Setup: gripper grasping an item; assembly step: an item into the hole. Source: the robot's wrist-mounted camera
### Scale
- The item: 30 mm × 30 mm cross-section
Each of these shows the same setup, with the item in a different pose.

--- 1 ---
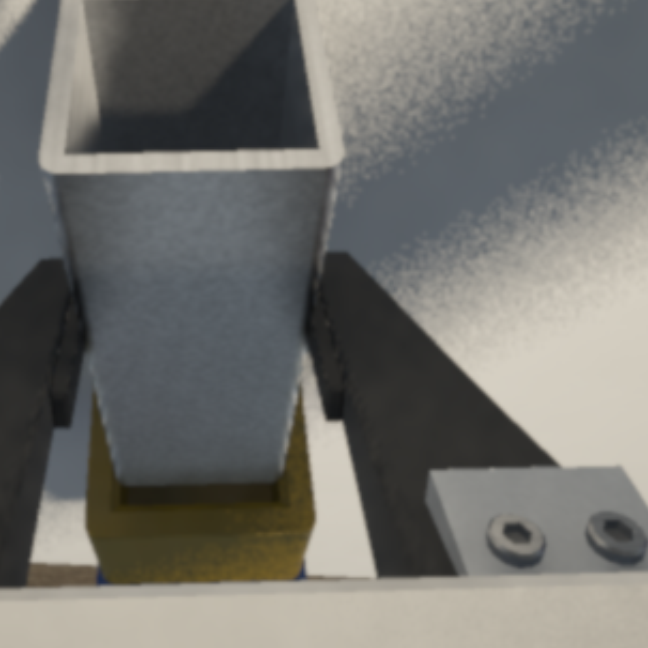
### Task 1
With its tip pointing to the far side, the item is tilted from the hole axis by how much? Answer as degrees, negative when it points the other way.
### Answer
0
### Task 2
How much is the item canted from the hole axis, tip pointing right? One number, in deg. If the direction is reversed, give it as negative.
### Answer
0
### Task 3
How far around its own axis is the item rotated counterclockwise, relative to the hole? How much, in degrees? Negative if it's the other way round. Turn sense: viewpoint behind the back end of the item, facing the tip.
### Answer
0
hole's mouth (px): (198, 423)
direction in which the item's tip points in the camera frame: [0.01, 0.64, 0.77]

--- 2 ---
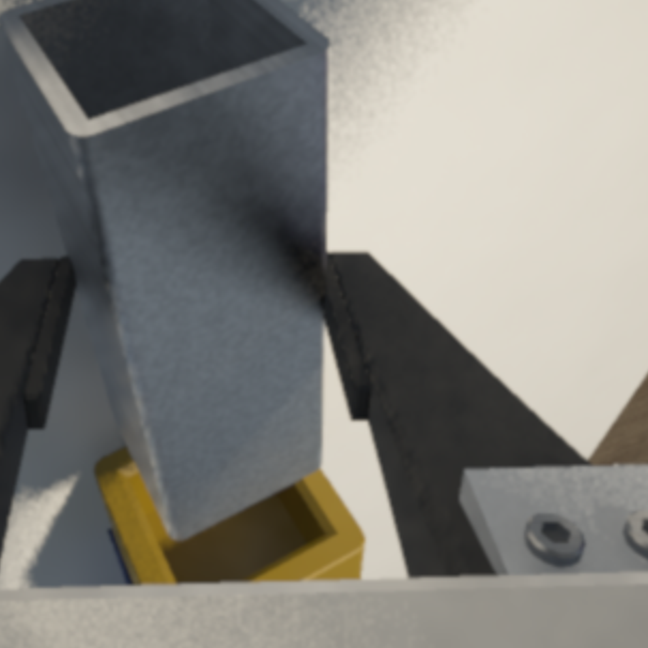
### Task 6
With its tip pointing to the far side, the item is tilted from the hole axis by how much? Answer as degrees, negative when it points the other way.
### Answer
0
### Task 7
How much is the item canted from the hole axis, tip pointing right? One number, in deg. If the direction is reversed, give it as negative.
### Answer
0
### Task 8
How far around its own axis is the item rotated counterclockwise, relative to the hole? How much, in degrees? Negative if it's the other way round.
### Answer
0
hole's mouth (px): (222, 500)
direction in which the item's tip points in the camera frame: [0.09, 0.74, 0.66]

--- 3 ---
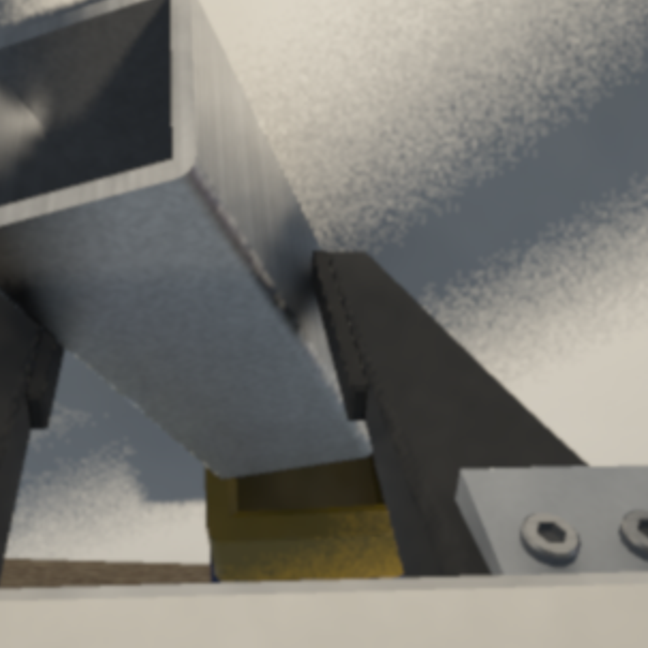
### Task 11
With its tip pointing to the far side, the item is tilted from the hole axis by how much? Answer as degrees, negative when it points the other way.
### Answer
5
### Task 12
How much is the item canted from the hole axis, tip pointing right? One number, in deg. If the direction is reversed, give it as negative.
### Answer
17
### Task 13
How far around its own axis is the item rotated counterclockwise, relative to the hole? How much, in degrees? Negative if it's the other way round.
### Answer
0
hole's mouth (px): (306, 430)
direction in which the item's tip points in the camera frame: [0.36, 0.55, 0.75]

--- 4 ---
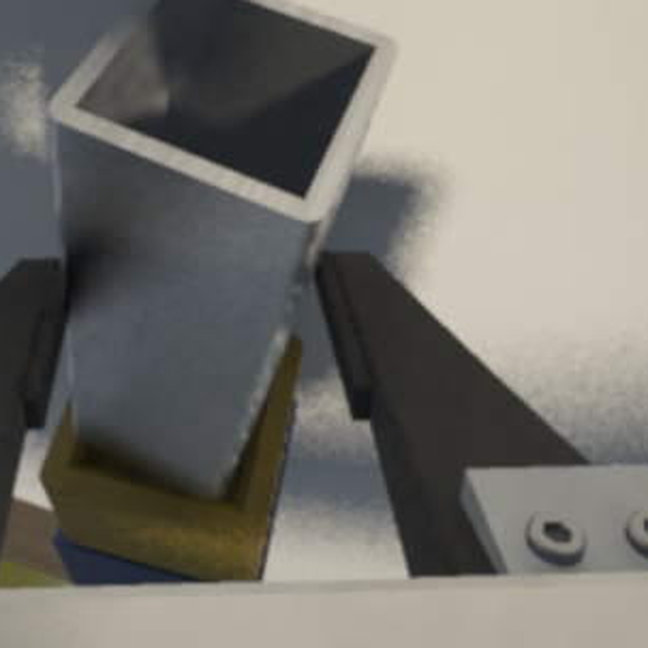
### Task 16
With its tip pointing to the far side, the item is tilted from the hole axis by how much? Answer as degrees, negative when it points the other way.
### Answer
2
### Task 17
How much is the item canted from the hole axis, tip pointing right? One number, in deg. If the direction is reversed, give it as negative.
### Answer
-6
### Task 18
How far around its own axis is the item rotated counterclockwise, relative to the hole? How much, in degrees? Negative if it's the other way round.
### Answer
-9
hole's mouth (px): (178, 406)
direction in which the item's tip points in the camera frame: [-0.09, 0.61, 0.78]

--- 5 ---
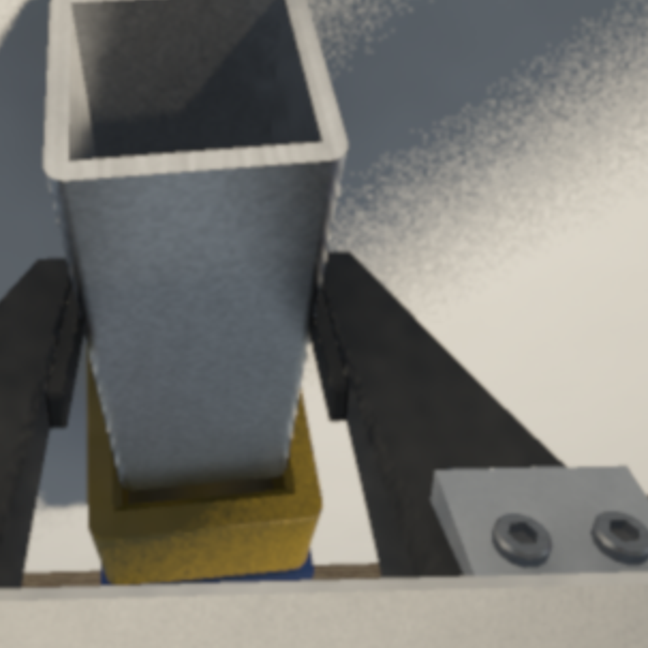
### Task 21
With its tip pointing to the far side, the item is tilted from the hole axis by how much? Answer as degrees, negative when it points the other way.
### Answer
0
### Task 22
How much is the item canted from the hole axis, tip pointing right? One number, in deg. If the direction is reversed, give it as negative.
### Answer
0
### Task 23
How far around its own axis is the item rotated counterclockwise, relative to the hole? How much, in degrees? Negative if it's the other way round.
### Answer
0
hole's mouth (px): (197, 415)
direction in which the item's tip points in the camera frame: [0.01, 0.64, 0.77]

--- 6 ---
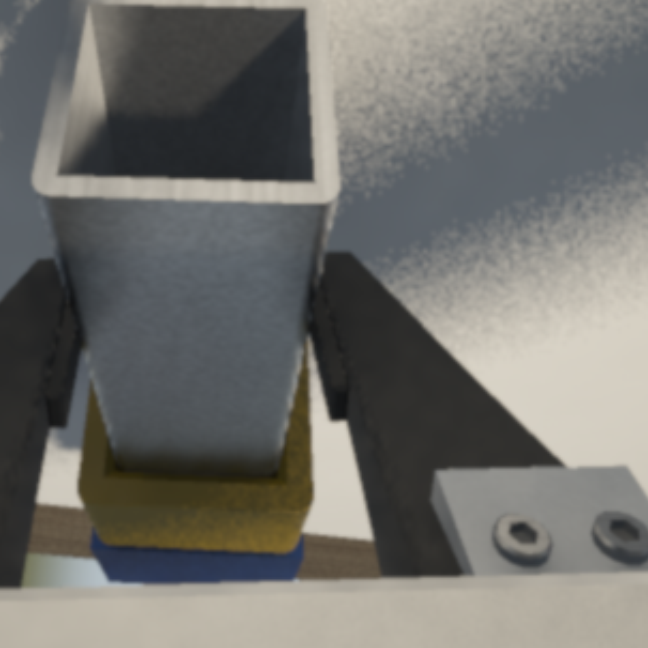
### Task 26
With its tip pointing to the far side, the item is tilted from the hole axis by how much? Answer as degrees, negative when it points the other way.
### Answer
0
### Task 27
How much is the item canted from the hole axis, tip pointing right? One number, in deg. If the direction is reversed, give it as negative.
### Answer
0
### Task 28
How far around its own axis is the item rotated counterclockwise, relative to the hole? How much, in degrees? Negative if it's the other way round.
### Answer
0
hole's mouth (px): (199, 393)
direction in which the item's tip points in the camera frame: [0.01, 0.59, 0.81]

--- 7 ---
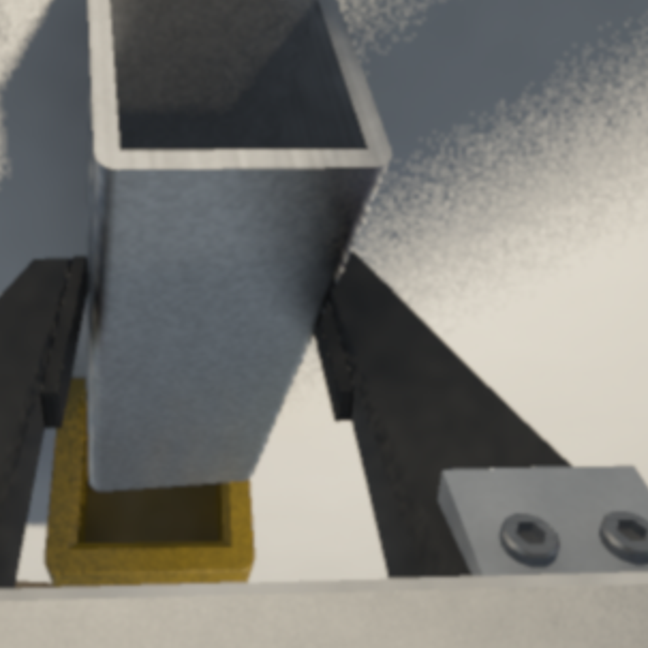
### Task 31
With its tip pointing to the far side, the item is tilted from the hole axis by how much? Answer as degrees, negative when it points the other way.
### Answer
0
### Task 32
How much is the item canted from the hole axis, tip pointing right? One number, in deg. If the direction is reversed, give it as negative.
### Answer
-4
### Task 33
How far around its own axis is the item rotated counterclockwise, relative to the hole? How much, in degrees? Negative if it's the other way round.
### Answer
5
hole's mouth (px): (151, 467)
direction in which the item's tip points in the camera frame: [-0.11, 0.64, 0.76]

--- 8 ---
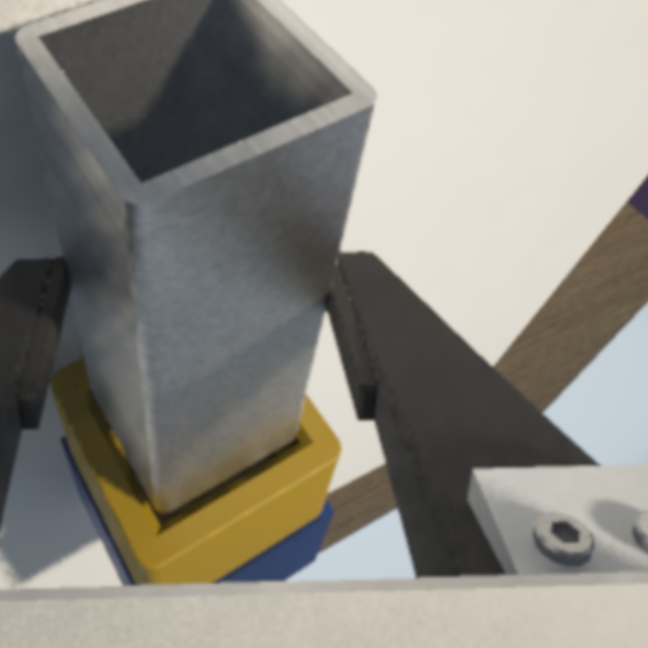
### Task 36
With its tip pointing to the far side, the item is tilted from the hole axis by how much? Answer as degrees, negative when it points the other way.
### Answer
0
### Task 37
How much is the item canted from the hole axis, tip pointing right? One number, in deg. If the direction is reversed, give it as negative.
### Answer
0
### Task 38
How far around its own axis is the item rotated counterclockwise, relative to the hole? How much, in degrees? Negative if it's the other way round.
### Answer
0
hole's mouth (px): (191, 412)
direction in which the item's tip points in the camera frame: [-0.01, 0.64, 0.77]
